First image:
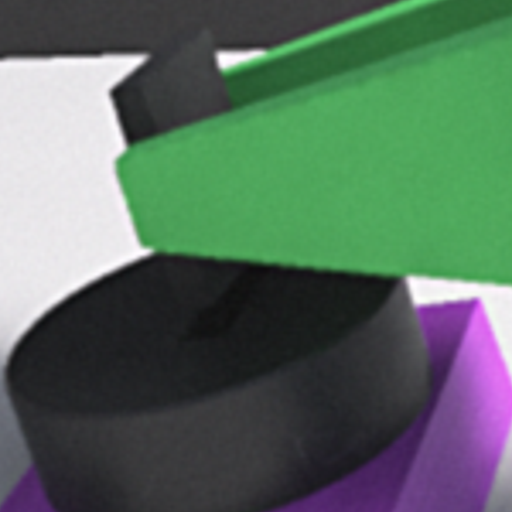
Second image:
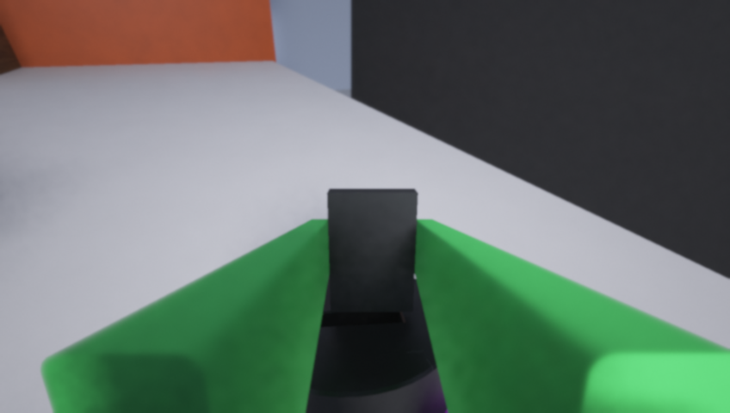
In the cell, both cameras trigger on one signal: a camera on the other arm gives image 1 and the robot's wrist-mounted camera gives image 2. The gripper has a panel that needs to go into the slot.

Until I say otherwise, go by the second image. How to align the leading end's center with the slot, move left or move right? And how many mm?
4 mm left
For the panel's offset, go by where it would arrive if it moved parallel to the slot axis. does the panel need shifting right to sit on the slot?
no
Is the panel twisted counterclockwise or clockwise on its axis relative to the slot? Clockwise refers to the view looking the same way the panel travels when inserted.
Clockwise
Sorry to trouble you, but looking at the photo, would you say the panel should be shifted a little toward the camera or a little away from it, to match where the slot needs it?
toward
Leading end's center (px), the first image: (226, 272)
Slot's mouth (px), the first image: (228, 298)
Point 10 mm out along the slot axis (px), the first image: (212, 248)
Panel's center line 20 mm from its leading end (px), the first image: (195, 171)
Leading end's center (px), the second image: (371, 306)
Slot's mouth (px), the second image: (359, 316)
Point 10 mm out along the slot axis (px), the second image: (359, 291)
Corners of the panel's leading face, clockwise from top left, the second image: (332, 301), (410, 301), (413, 312), (330, 312)
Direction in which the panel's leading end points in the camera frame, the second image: [0.00, 0.97, 0.25]
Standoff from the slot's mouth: 3 mm
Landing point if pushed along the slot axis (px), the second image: (371, 314)
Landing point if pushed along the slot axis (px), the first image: (231, 287)
